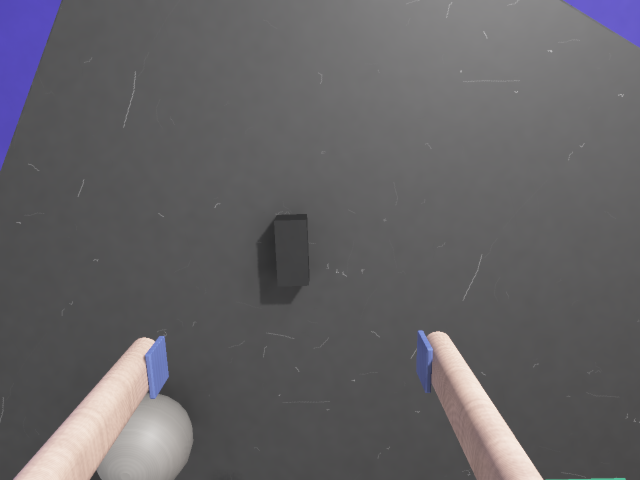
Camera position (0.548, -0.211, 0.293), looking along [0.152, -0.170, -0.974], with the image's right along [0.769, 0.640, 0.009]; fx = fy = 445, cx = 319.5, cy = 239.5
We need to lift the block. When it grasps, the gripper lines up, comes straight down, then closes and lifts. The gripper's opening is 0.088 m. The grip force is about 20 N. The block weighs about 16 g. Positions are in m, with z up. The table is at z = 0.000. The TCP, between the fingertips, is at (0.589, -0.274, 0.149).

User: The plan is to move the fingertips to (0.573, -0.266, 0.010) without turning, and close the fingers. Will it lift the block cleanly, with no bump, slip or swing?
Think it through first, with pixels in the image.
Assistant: Open fingertips: (223, 229) and (359, 226)
Their height above the table: 0.010 m
Way in: clear.
The fingers overlap it by 0.011 m from their tips.
Width at the pads: 0.019 m
Once gripped, the pads press on it head-on.
Weight: about 16 g
Center of mass: (292, 249), 0.016 m horizontally from the middle of where it's gripped
The pads can hold that.
Answer: Yes

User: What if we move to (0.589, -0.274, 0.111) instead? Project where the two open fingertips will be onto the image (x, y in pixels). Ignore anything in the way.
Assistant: (195, 313) and (397, 309)

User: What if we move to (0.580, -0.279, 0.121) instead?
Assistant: (164, 318) and (377, 313)

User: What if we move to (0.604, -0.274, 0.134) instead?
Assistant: (210, 360) and (436, 355)

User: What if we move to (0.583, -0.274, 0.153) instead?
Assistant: (148, 350) and (405, 345)
